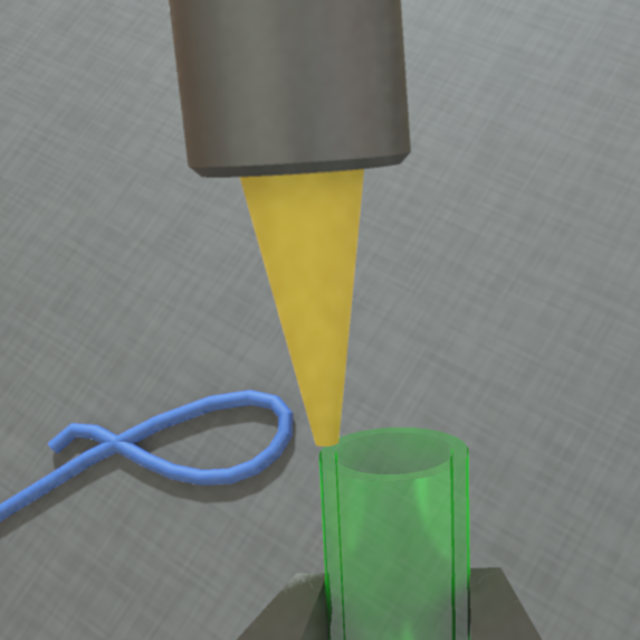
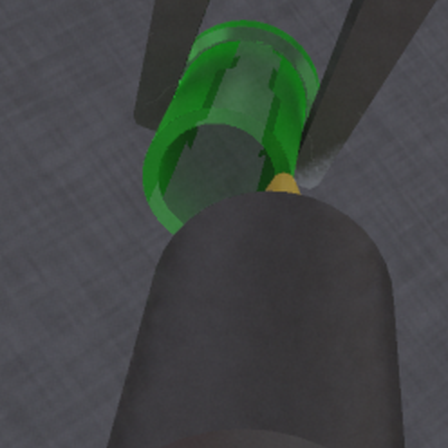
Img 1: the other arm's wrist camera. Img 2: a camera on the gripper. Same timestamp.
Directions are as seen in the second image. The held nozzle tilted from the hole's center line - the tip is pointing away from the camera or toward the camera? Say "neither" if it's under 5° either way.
neither
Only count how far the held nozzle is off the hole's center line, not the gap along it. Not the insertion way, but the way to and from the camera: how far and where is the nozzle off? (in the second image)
2.3 mm too close to the camera
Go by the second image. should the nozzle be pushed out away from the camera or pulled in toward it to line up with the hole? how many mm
pushed out away from the camera, 2.3 mm
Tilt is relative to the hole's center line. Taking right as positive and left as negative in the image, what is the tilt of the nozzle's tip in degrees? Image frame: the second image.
-2.3°
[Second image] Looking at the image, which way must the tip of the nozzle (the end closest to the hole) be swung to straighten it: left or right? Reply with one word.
right
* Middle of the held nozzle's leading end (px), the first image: [327, 442]
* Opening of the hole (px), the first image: [394, 452]
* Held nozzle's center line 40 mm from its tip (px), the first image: [288, 22]
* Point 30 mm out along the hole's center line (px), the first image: [384, 156]
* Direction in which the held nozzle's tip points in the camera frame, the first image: [0.06, 0.97, 0.22]
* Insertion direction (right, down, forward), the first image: [0.01, 0.97, 0.24]
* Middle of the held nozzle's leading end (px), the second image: [283, 183]
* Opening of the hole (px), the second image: [216, 179]
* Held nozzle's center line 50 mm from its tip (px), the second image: [259, 441]
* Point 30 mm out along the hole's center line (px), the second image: [177, 296]
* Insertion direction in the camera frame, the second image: [0.04, -0.29, 0.96]
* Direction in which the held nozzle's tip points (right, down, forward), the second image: [0.01, -0.32, 0.95]
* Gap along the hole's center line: 2.2 mm
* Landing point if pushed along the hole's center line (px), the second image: [285, 176]
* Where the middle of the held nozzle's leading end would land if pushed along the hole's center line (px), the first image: [328, 463]
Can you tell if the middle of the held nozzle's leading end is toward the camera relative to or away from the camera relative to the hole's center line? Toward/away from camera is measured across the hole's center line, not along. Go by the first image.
Toward
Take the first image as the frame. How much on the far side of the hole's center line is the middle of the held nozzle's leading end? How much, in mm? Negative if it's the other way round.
-2.3
